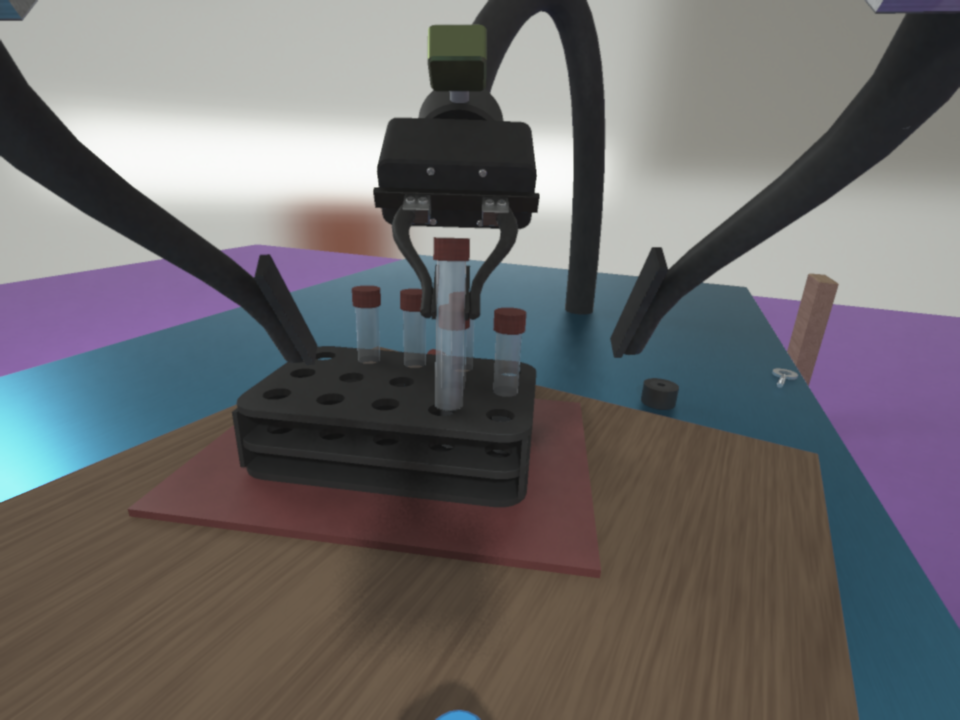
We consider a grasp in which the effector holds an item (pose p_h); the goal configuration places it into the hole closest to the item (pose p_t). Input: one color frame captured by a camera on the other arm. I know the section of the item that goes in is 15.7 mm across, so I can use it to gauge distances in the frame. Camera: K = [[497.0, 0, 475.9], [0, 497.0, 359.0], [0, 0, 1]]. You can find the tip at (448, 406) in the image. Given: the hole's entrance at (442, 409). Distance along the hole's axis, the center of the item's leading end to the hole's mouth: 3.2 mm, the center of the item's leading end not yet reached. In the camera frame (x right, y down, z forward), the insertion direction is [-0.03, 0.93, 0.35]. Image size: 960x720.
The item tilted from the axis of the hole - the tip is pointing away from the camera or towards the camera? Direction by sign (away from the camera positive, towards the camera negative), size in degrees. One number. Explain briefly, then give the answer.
If it were straight, the item would be seen about 64° from end-on
It's seen about 70° from end-on
Its top leans 70 - 64 = 6° away from the camera, so its tip points towards the camera
Answer: -6
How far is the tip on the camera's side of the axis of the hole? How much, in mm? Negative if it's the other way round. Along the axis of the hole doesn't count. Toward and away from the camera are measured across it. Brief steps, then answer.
Tip at (448, 406), hole at (442, 409)
Gap along the axis ≈ 3.2 mm
Pushed straight in, it lands at (448, 411)
Its miss has a component of 2.1 px towards the camera
Scale that way ≈ 0.78 px/mm
Offset = 2.1 / 0.78 = 2.7 mm
Answer: 2.7
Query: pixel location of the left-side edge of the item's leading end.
(436, 406)
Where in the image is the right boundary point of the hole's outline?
(456, 409)
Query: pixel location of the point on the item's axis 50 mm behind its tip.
(450, 321)
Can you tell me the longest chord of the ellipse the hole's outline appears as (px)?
28 px
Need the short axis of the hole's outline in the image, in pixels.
13 px
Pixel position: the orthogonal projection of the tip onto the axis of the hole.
(442, 404)
